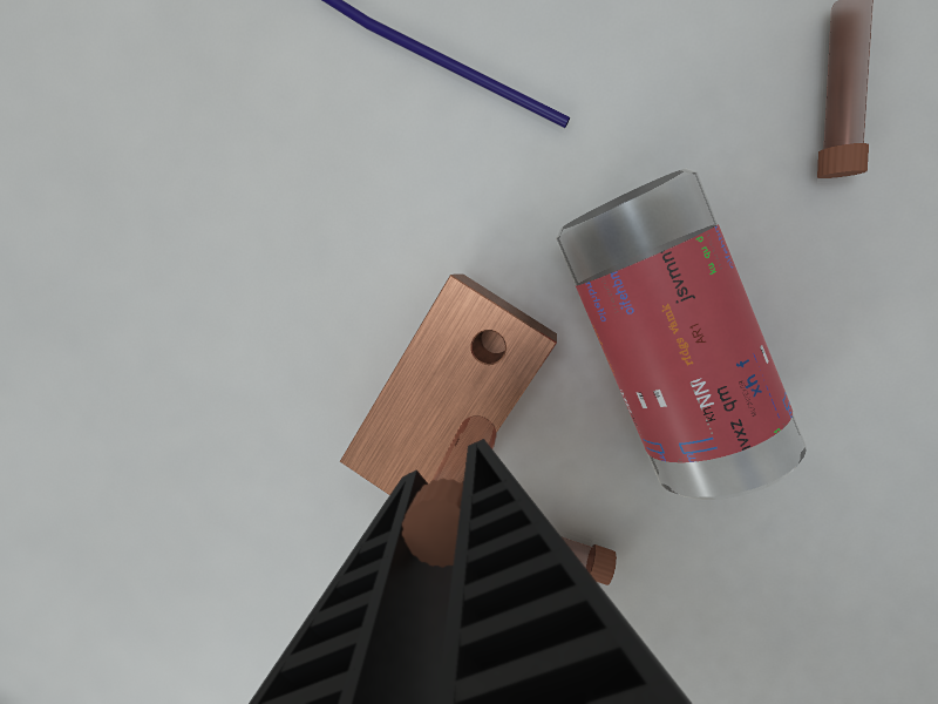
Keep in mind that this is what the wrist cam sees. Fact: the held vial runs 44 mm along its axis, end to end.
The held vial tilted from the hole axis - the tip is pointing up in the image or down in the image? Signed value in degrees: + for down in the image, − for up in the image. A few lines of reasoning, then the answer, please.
Tip at [478, 432]
30 mm back along its center line: [454, 490]
If it were straight, that would be at [452, 486]
The difference has a component of 4.1 px down in the image
At about 5.33 px/mm, that's 4.1 / 5.33 = 0.8 mm
Its rear end leans asin(0.8 / 30) = 2° that way, so its tip points up in the image
Answer: -2
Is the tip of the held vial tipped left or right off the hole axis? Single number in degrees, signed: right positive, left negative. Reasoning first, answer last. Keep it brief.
Tip at [478, 432]
30 mm back along its center line: [454, 490]
If it were straight, that would be at [452, 486]
The difference has a component of 2.4 px right
At about 5.56 px/mm, that's 2.4 / 5.56 = 0.4 mm
Its rear end leans asin(0.4 / 30) = 1° that way, so its tip points left
Answer: -1
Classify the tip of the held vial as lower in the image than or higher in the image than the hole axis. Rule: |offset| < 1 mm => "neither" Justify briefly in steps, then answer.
Tip at [478, 432], hole at [488, 347]
Gap along the axis ≈ 33.8 mm
Pushed straight in, it lands at [495, 397]
Its miss has a component of 49.3 px down in the image
Scale that way ≈ 3.3 px/mm
Offset = 49.3 / 3.3 = 14.9 mm
Answer: Lower
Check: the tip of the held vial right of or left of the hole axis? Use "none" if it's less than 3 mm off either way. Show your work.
Tip at [478, 432], hole at [488, 347]
Gap along the axis ≈ 33.8 mm
Pushed straight in, it lands at [495, 397]
Its miss has a component of 6.9 px right
Scale that way ≈ 3.34 px/mm
Offset = 6.9 / 3.34 = 2.1 mm
Answer: none
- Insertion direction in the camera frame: [0.17, -0.16, 0.97]
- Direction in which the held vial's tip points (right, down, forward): [0.15, -0.19, 0.97]
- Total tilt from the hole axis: 2°
